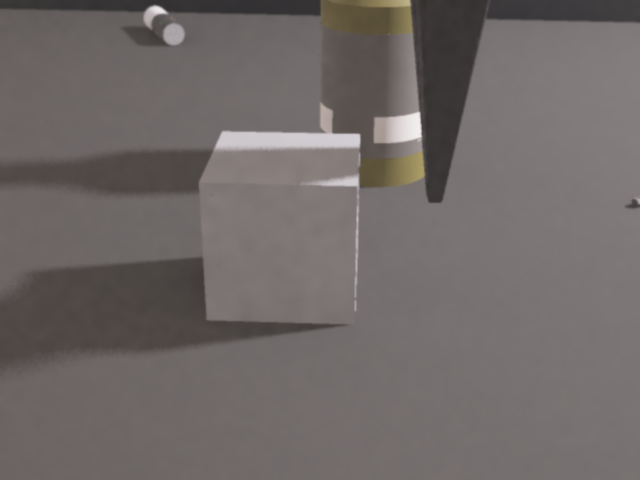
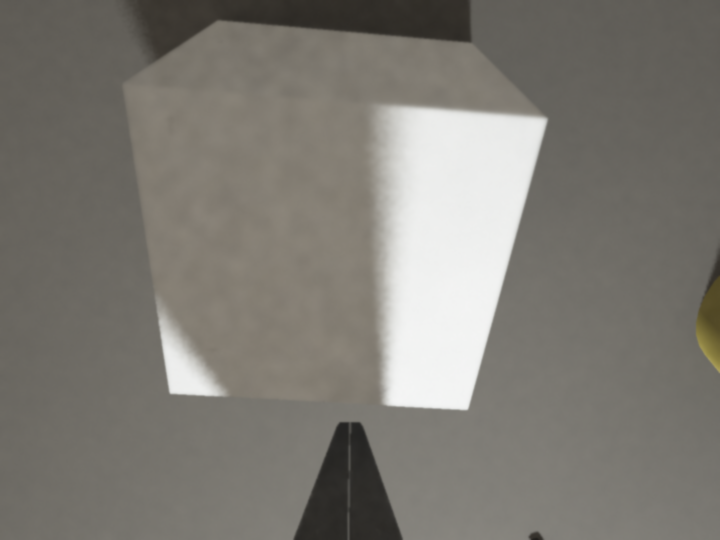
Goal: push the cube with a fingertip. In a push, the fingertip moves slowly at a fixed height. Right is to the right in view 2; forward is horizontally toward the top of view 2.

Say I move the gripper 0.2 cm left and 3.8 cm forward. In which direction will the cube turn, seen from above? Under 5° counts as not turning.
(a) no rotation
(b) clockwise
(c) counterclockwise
a
